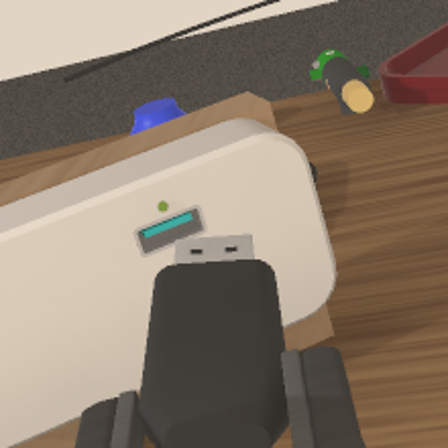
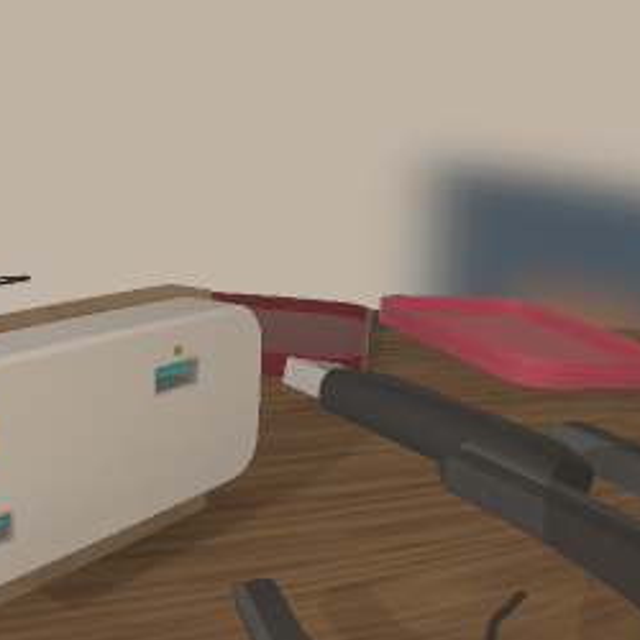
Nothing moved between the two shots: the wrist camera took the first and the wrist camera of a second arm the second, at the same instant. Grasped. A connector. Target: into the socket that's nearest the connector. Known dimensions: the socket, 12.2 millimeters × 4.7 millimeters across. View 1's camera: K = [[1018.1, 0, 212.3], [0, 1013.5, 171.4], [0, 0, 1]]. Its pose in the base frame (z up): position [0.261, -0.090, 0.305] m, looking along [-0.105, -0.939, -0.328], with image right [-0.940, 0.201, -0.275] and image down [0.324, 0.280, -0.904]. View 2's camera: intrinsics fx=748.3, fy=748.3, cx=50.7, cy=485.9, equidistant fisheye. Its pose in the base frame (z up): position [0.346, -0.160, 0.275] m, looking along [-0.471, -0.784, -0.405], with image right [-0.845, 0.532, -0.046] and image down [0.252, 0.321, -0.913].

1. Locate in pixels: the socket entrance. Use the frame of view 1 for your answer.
[170, 230]

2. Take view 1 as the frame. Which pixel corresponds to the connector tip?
[214, 249]

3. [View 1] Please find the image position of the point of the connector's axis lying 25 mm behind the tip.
[215, 324]

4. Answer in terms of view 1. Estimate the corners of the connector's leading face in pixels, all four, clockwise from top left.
[175, 238], [252, 233], [253, 259], [178, 264]

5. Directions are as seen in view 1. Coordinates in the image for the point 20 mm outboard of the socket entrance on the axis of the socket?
[204, 264]

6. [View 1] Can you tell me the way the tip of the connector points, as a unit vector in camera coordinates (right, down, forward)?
[0.00, -0.33, 0.94]

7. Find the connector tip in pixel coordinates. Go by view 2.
[310, 373]

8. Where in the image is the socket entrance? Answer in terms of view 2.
[176, 375]

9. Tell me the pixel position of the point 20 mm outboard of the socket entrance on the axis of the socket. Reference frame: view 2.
[259, 397]

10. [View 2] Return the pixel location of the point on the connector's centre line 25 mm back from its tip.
[416, 415]

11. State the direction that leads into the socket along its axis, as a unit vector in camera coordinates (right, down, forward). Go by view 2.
[-0.64, -0.29, 0.72]

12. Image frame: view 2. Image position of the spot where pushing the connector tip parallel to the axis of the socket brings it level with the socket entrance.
[177, 343]

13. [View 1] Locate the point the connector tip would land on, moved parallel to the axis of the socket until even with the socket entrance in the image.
[161, 199]

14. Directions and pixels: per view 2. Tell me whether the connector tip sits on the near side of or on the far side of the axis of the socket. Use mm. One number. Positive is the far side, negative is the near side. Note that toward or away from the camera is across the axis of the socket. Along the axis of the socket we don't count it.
-1.9

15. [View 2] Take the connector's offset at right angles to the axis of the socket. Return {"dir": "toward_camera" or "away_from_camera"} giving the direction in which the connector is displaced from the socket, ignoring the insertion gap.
{"dir": "toward_camera"}

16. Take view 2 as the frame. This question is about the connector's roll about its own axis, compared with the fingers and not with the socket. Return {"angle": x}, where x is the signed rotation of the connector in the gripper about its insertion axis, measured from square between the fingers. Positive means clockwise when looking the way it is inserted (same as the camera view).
{"angle": 11.8}

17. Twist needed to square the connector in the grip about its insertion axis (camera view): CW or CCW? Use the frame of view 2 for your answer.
CCW

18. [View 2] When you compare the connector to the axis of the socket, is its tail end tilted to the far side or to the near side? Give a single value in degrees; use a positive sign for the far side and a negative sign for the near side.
-18.6

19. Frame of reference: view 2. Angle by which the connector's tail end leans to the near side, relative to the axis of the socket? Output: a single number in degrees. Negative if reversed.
18.6

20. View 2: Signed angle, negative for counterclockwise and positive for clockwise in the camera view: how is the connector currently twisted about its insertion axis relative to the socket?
11.8°

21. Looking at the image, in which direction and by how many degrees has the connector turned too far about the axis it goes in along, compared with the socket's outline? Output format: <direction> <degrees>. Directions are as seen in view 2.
clockwise 11.8

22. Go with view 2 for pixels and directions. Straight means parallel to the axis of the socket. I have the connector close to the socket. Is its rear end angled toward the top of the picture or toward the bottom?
Bottom

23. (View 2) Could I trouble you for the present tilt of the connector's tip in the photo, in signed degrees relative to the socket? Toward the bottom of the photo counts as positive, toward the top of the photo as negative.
-5.6°
